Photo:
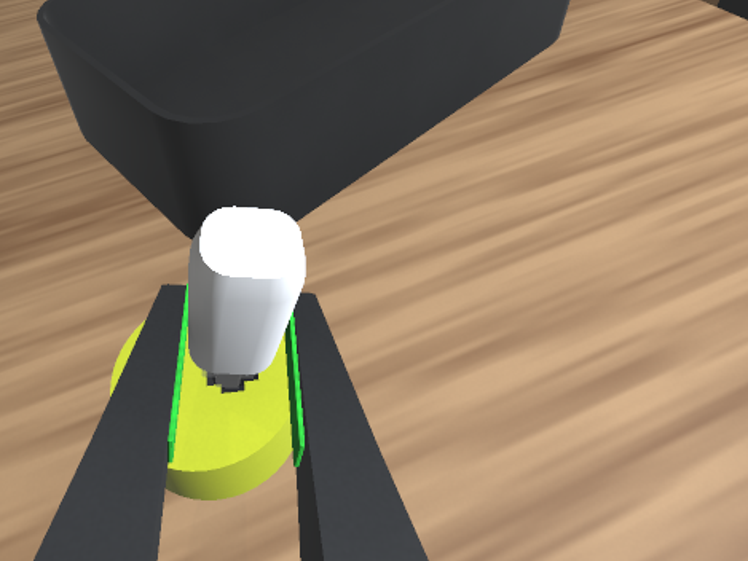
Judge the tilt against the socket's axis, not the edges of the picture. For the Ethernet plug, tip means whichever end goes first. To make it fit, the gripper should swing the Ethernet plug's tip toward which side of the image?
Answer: Right
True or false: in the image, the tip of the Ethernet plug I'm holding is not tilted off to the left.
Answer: False
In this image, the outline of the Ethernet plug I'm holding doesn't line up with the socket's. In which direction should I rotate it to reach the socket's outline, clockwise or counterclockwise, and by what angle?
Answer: Counterclockwise, 5°.
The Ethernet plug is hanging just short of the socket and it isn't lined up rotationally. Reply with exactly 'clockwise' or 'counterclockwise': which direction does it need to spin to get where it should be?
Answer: counterclockwise
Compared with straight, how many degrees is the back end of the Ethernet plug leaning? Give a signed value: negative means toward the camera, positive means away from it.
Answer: -14°
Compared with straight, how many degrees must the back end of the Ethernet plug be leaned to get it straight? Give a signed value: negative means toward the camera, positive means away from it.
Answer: +14°
